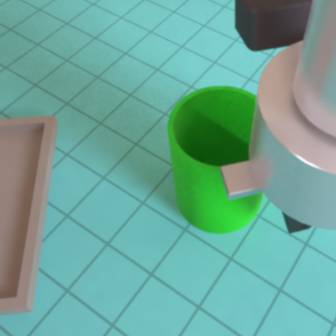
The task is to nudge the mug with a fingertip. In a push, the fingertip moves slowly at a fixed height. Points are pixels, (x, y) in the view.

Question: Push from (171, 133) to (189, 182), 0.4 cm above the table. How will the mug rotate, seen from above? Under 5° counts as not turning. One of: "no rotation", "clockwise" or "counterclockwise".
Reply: counterclockwise

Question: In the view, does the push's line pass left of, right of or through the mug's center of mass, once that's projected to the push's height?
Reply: Left of it

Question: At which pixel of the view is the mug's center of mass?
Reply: (227, 163)

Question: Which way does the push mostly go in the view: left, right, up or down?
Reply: down
